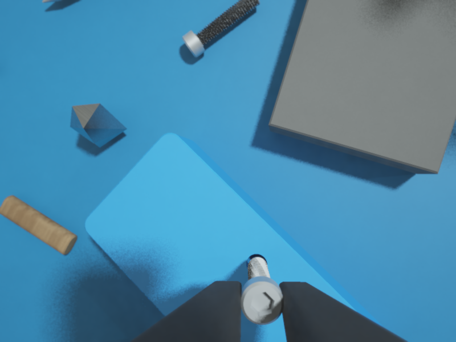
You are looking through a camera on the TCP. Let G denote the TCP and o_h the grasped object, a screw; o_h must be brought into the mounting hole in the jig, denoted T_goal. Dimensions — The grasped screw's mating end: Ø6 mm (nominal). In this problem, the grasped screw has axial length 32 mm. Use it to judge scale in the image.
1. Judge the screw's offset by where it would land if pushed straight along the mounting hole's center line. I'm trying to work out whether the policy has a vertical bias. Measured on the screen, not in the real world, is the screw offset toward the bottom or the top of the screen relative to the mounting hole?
Top
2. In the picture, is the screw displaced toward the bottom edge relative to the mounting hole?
No
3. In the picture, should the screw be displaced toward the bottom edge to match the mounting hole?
Yes
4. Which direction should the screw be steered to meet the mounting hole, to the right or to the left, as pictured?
It should be steered to the left.
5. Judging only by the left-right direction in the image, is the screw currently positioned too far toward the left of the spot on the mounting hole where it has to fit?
No
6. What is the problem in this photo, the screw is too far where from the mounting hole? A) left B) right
B
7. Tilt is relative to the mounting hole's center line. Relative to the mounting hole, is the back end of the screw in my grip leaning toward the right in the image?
Yes
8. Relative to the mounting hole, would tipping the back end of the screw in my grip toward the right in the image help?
No
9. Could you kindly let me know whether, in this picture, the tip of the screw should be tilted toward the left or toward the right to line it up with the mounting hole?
The tip should be tilted toward the right.
